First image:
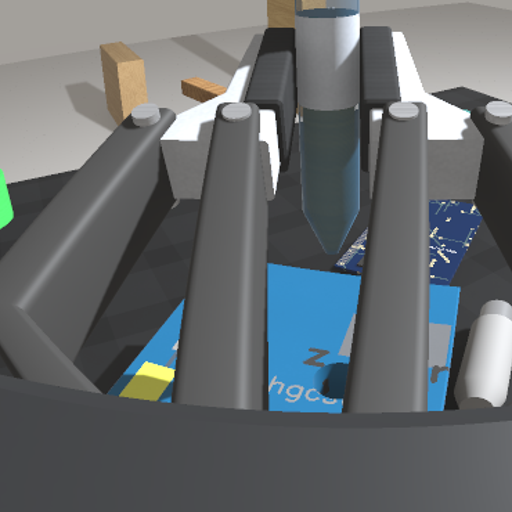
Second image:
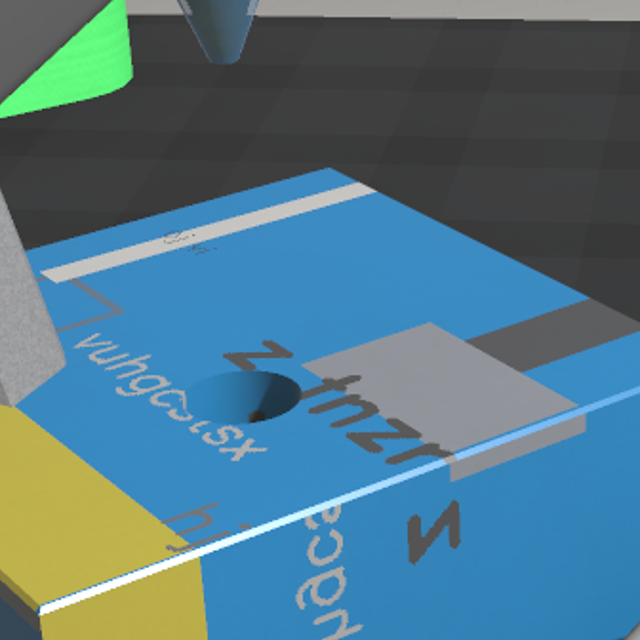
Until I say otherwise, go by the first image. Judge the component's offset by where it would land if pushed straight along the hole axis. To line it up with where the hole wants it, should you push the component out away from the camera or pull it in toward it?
Pull in

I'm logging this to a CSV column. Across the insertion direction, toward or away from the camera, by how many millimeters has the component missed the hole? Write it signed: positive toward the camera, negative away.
-2.9

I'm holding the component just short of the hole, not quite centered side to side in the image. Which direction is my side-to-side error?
Leftward.
